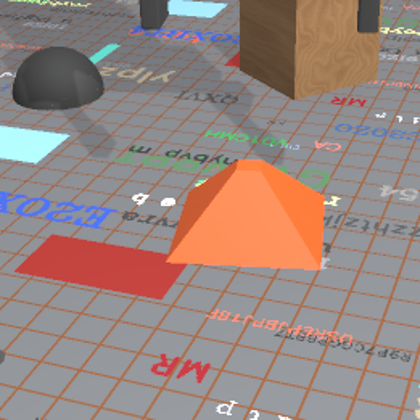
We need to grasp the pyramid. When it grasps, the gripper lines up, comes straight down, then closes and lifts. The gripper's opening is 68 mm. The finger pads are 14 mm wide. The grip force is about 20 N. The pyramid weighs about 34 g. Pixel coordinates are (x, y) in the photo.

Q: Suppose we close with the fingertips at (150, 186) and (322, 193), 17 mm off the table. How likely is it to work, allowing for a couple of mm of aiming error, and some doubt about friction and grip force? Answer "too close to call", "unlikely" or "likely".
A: unlikely
